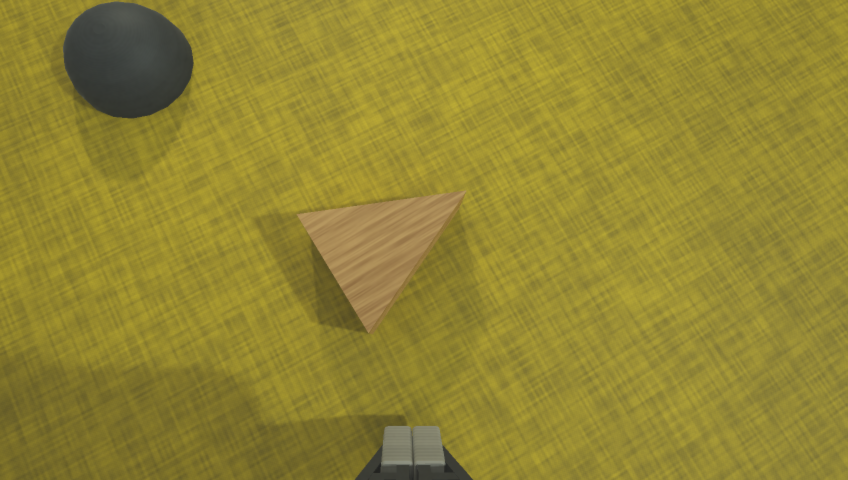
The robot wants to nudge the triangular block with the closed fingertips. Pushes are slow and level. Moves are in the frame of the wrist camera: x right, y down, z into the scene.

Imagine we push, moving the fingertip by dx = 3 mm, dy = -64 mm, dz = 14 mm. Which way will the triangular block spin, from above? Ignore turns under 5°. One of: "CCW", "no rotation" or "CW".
CCW
